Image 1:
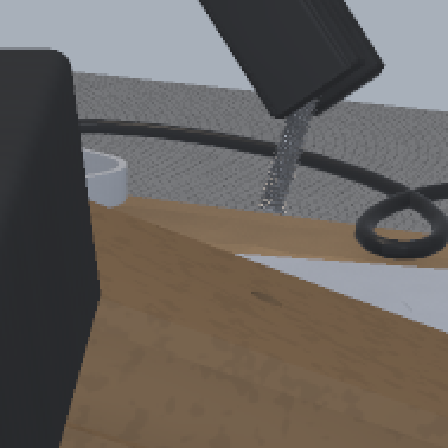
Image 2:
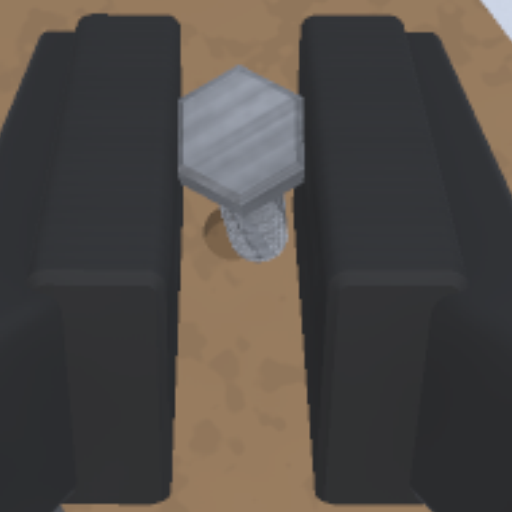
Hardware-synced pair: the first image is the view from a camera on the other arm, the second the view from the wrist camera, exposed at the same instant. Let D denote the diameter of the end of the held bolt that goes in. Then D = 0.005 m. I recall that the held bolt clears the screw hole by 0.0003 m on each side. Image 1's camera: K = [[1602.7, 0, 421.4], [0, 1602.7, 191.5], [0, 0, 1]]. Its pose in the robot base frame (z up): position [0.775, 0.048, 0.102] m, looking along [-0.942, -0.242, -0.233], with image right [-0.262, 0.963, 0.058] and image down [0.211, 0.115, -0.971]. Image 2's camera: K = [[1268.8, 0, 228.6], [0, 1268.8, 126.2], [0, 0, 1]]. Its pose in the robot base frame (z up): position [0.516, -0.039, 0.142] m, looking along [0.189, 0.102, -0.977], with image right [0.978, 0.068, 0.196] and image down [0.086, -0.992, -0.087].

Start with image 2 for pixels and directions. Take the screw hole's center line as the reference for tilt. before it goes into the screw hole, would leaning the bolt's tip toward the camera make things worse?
no

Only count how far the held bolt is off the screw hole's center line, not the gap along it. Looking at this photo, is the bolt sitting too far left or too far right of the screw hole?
It's sitting too far right.

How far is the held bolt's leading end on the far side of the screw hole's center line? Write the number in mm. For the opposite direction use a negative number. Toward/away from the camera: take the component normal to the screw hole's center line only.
-4.9

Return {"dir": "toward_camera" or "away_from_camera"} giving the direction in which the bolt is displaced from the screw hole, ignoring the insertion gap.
{"dir": "toward_camera"}
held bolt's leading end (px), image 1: (270, 210)
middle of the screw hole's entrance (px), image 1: (267, 298)
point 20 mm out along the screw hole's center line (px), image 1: (317, 186)
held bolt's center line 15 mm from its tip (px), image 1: (298, 121)
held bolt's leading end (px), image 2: (258, 234)
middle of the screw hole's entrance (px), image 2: (232, 231)
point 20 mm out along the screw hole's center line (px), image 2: (235, 148)
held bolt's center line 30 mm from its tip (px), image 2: (239, 132)
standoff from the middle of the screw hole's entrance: 13.6 mm
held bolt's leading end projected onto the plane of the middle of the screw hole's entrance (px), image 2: (254, 282)
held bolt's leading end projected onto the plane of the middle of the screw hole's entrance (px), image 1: (236, 286)
